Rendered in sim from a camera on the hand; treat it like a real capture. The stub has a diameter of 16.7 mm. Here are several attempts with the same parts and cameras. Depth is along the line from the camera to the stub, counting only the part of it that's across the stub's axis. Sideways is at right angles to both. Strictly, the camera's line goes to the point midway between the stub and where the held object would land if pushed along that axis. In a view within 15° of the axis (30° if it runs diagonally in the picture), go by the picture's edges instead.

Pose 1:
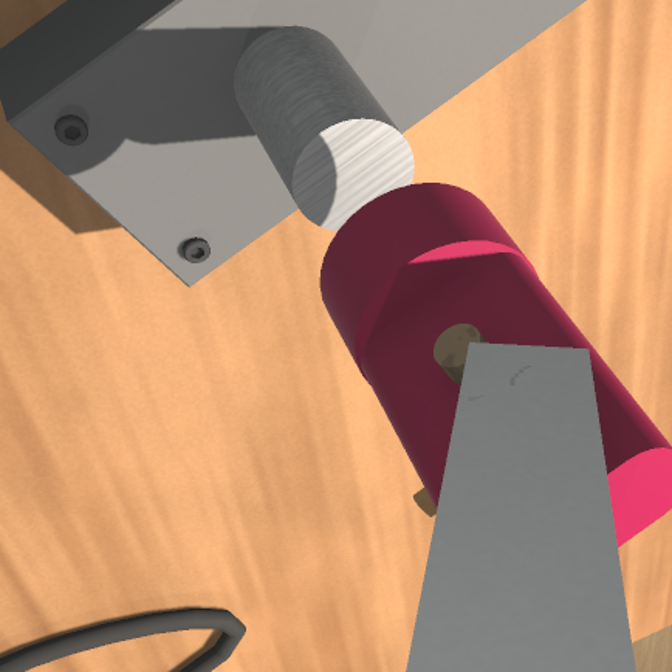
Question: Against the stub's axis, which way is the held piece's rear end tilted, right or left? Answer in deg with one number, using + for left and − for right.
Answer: 0
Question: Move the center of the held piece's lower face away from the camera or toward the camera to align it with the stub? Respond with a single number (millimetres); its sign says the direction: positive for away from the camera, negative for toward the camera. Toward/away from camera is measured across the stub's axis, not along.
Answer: -0.6
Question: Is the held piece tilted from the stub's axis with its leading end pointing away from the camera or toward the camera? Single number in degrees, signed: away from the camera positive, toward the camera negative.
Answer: 0
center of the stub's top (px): (354, 177)

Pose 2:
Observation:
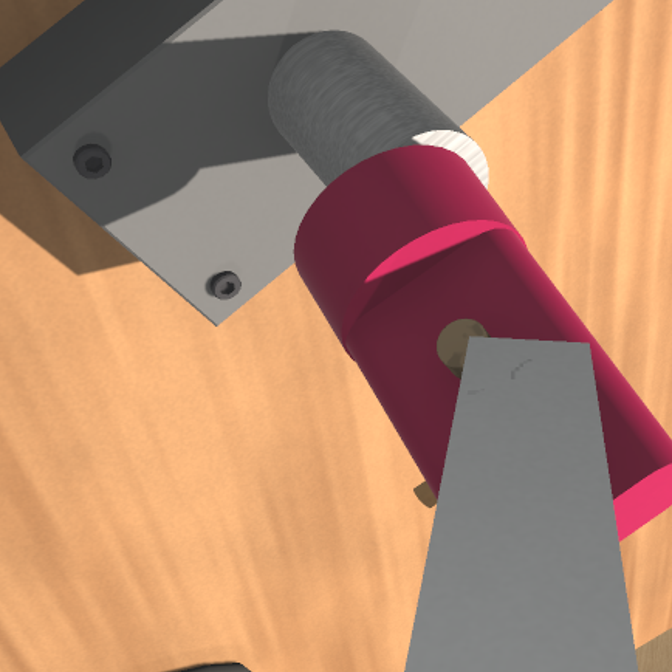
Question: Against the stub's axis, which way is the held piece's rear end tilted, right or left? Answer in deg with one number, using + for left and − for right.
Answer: 7
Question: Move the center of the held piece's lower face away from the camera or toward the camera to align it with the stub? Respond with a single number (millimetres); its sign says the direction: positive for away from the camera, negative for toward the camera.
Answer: 3.2
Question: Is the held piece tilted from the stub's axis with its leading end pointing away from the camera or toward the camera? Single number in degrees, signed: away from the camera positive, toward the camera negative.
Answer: -9
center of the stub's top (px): (427, 195)

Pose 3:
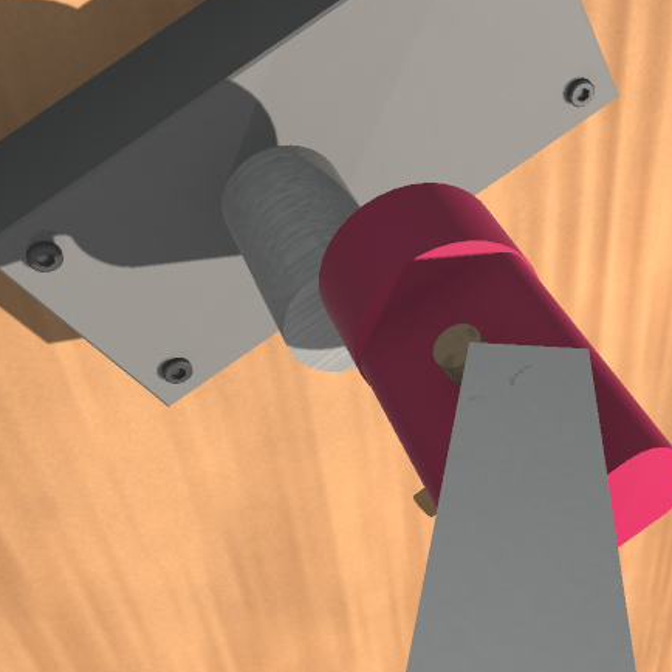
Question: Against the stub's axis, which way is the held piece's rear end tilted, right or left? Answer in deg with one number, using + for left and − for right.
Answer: 0
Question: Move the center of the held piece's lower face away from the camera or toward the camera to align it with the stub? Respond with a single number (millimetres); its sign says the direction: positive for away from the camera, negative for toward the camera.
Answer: 2.8
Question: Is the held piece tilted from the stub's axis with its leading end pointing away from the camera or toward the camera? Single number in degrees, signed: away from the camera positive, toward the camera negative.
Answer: 0
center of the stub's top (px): (351, 318)

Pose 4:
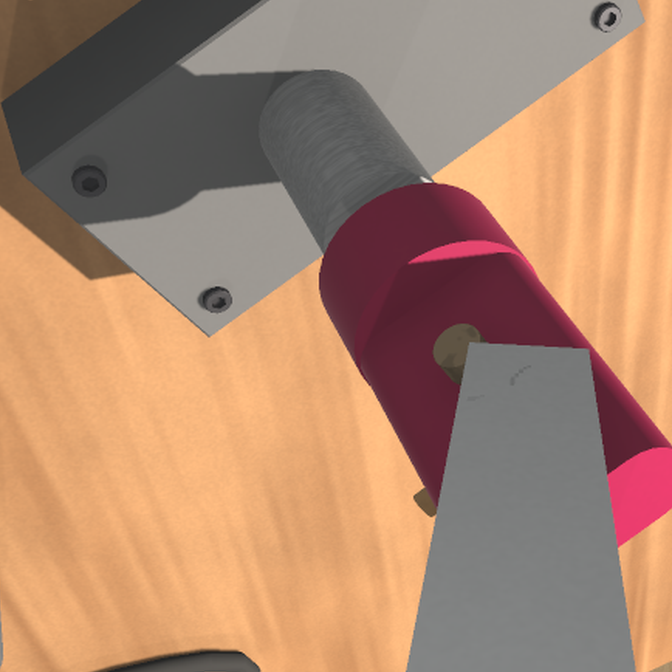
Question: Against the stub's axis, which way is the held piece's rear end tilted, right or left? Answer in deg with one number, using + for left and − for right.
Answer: 0
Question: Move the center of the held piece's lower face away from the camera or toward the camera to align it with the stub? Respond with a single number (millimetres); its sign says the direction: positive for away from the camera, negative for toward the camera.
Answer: 0.0
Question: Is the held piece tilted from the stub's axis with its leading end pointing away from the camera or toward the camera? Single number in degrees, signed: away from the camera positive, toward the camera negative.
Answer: 0
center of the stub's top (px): (389, 232)

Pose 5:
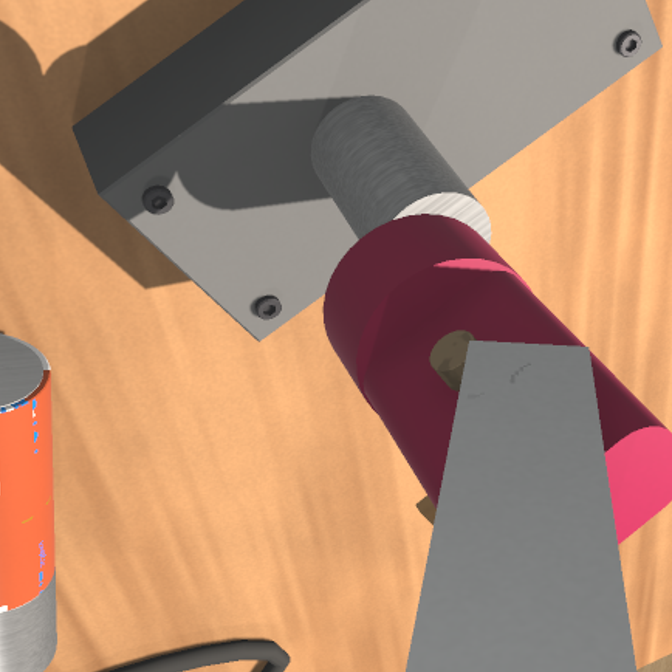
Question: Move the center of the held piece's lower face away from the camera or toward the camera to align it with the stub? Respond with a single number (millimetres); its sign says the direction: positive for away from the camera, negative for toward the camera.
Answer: 6.8
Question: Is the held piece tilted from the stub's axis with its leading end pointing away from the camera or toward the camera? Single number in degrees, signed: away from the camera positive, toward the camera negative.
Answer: 8
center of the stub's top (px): (435, 246)

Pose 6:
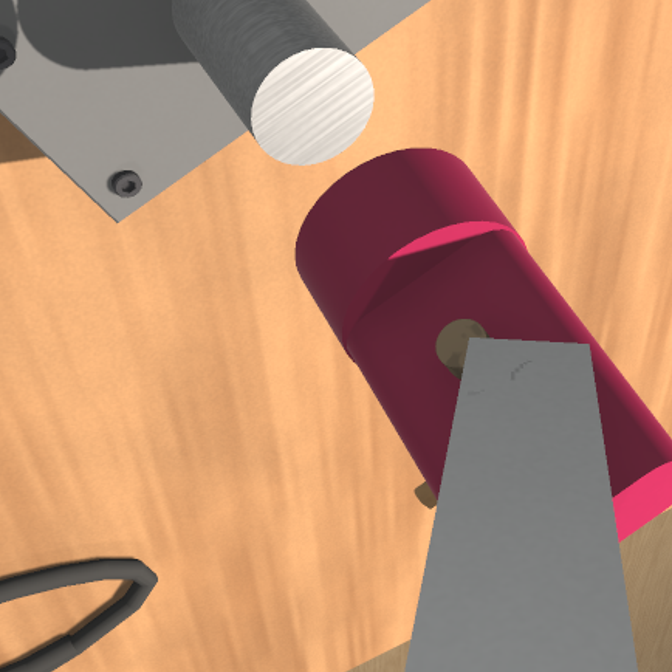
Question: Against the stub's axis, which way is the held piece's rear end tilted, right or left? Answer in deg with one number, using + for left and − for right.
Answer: 3
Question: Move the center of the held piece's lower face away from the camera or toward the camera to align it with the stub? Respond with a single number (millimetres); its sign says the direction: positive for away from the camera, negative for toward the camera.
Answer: 1.1
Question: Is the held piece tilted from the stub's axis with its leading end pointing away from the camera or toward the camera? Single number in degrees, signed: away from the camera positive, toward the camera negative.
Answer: -5
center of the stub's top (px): (314, 108)

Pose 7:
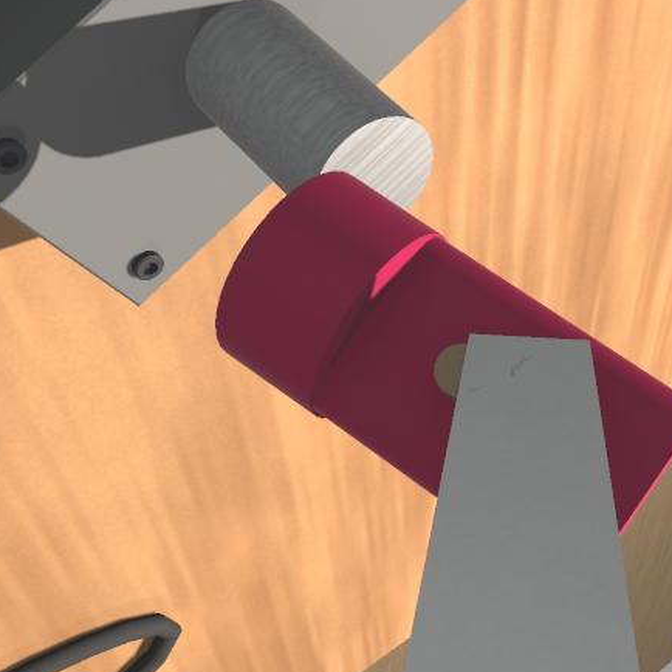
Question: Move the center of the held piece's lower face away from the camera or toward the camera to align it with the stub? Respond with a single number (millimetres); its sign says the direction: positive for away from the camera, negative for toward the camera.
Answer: 8.2
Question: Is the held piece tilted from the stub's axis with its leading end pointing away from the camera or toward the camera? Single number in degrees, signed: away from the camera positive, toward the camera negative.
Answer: -16
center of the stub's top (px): (374, 180)

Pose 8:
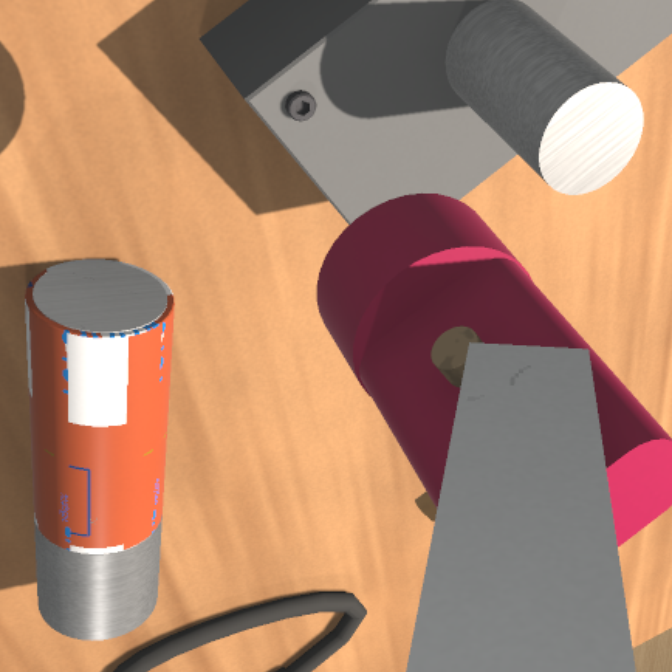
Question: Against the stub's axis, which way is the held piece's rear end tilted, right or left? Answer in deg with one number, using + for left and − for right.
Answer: 1
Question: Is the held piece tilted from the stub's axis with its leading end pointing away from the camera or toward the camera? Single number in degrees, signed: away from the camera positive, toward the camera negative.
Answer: 4
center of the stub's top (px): (592, 140)
